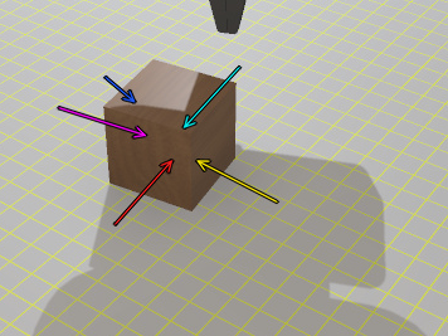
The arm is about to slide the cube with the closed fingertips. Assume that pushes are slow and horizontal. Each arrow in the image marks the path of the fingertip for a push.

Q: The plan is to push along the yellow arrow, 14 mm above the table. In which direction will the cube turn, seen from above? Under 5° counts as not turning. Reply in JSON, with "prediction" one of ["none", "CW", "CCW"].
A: {"prediction": "none"}
